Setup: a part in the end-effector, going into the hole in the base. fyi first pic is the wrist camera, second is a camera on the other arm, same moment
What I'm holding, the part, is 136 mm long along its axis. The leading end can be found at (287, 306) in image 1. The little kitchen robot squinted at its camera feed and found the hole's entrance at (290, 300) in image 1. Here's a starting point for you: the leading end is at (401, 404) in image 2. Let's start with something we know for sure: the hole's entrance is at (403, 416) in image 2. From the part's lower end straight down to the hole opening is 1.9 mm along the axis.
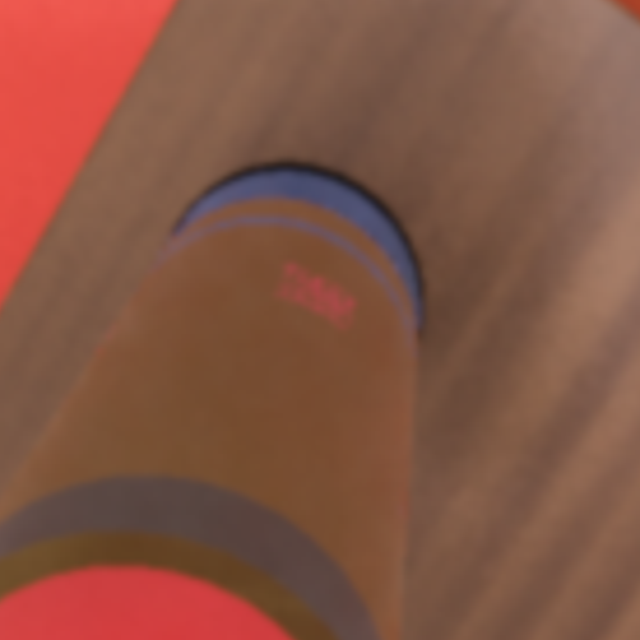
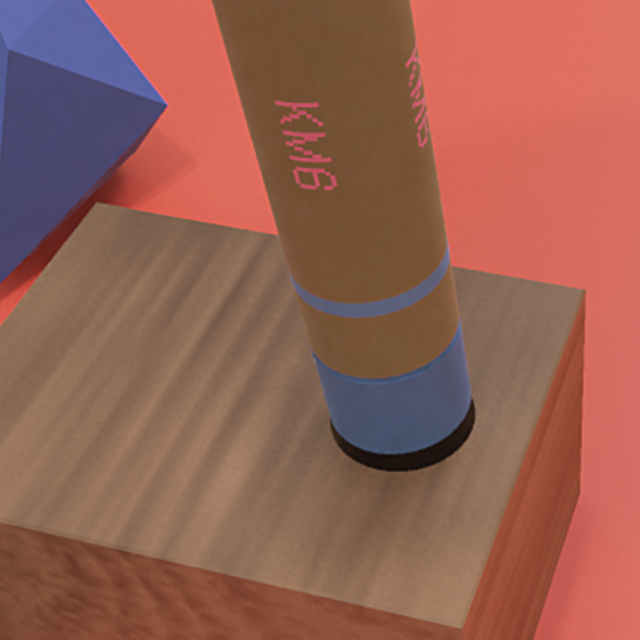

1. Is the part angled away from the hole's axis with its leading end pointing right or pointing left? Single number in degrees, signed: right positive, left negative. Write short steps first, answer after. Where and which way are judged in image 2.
Leading end at (401, 404)
50 mm back along its center line: (318, 28)
If it were straight, that would be at (351, 24)
The difference has a component of 33.1 px left
At about 11.31 px/mm, that's 33.1 / 11.31 = 2.9 mm
Its rear end leans asin(2.9 / 50) = 3° that way, so its leading end points right
Final answer: +3

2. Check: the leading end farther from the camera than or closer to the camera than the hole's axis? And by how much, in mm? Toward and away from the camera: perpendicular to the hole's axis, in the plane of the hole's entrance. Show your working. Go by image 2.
Leading end at (401, 404), hole at (403, 416)
Gap along the axis ≈ 1.9 mm
Pushed straight in, it lands at (402, 415)
Its miss has a component of 0.7 px farther from the camera
Scale that way ≈ 6.14 px/mm
Offset = 0.7 / 6.14 = 0.1 mm
Final answer: farther, 0.1 mm
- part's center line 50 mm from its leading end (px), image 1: (233, 472)
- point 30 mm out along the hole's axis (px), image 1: (230, 381)
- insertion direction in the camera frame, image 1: [0.06, -0.38, 0.92]
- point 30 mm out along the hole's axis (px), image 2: (377, 219)
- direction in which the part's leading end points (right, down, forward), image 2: [0.07, 0.64, 0.76]
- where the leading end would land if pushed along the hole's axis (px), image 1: (290, 302)
